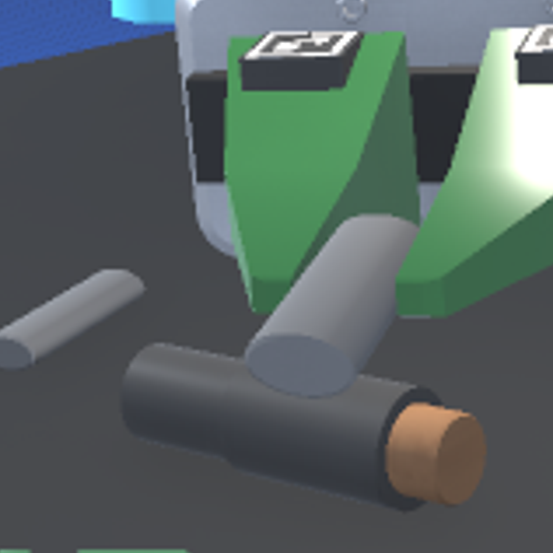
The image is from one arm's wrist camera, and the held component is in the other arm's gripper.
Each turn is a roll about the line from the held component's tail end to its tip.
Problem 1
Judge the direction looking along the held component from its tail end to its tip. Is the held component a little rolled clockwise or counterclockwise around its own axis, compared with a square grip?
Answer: counterclockwise

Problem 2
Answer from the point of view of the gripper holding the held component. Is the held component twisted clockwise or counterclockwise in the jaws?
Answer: counterclockwise

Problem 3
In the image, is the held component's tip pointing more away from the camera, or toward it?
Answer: toward
